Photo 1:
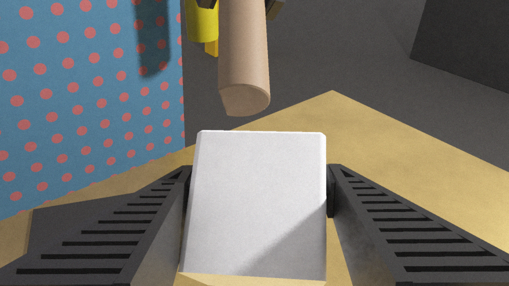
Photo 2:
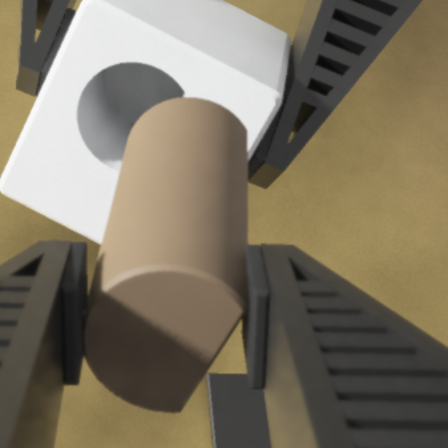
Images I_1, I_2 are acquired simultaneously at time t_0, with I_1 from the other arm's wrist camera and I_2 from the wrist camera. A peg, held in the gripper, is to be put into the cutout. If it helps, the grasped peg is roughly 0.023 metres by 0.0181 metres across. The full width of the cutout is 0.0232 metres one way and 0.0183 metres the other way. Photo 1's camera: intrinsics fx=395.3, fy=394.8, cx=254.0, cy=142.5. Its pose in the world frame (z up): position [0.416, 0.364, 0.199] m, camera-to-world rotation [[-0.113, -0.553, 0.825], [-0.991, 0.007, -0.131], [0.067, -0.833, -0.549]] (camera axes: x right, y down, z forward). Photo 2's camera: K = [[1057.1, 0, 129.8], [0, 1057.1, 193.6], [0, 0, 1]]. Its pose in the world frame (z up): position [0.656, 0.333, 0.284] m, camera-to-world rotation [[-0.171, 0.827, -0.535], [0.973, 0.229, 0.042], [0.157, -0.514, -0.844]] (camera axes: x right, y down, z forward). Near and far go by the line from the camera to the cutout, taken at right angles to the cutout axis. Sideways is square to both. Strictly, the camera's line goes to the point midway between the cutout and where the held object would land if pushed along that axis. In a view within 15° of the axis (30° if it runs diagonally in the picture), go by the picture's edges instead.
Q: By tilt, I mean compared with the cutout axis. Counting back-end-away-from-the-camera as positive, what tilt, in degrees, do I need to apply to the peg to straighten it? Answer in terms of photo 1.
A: -2 degrees
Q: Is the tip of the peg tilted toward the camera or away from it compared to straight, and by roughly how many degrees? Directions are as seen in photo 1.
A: Toward the camera, 2°
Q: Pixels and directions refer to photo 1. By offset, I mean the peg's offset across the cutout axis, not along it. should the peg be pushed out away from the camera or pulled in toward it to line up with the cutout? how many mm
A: pushed out away from the camera, 3.8 mm
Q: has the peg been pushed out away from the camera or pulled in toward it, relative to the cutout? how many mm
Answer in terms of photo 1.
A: pulled in toward the camera, 3.8 mm
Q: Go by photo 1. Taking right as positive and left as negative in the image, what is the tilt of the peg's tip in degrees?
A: 6°
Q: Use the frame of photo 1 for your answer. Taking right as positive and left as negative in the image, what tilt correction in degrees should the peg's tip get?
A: -6°
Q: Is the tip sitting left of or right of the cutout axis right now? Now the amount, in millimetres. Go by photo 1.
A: 12.6 mm left
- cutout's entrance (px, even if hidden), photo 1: (270, 151)
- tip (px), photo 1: (239, 102)
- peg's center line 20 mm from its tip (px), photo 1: (239, 59)
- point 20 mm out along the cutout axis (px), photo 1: (272, 103)
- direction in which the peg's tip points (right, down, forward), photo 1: [0.03, 0.90, -0.43]
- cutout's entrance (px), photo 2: (134, 119)
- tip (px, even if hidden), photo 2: (189, 156)
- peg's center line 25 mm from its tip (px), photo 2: (182, 221)
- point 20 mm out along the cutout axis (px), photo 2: (114, 155)
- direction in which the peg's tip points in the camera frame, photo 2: [0.10, -0.44, 0.89]
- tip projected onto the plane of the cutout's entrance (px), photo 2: (201, 124)
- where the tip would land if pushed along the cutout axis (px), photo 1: (235, 144)
